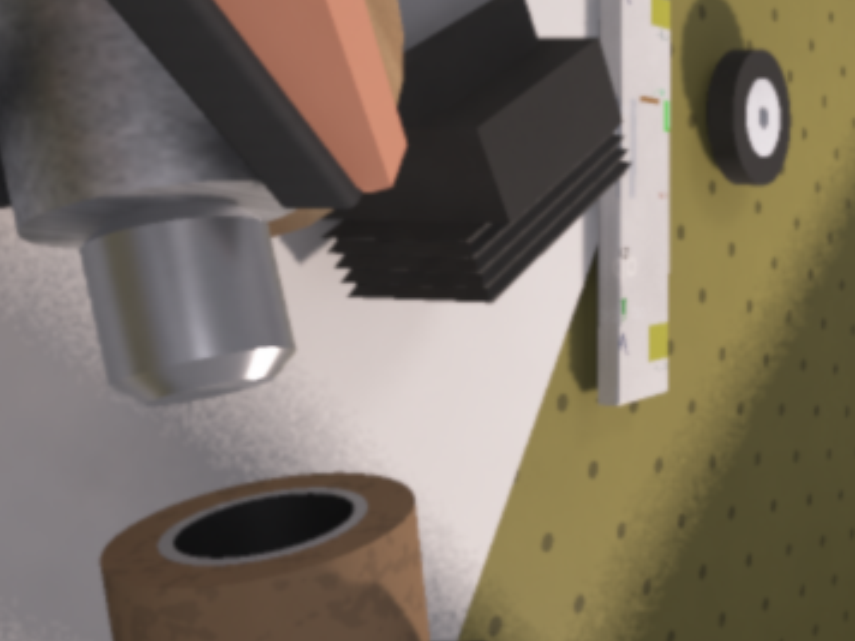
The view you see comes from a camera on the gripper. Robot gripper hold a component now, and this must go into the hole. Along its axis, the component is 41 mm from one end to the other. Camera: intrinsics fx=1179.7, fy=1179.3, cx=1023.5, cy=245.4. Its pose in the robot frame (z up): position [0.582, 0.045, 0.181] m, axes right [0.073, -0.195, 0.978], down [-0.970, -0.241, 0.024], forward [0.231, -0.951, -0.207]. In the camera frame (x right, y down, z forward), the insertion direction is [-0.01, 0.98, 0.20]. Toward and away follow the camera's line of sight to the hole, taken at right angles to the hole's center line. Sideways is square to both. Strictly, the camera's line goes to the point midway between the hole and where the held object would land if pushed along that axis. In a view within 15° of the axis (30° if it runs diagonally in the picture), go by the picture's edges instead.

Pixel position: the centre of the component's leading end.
(211, 391)
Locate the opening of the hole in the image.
(266, 523)
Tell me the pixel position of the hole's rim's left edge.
(172, 543)
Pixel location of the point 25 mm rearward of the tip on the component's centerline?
(142, 80)
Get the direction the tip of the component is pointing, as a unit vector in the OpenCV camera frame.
[0.27, 0.96, -0.07]
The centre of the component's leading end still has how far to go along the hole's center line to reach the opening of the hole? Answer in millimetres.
12.4 mm
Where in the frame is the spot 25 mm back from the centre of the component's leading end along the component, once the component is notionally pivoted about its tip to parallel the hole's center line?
(165, 60)
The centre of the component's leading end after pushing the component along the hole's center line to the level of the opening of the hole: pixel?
(232, 542)
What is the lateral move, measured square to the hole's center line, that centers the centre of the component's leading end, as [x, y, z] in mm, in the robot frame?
[1.4, -3.0, -0.1]
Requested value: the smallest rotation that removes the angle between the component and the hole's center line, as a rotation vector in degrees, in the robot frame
[8, -17, 12]
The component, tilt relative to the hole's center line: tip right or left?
right
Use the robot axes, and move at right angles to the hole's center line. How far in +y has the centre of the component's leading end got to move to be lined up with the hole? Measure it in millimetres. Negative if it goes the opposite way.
-3.0
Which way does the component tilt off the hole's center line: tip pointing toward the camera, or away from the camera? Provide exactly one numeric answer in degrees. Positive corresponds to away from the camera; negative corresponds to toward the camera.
-22
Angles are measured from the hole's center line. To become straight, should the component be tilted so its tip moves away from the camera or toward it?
It should be tilted so its tip moves away from the camera.
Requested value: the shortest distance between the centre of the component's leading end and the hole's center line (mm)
3.4 mm
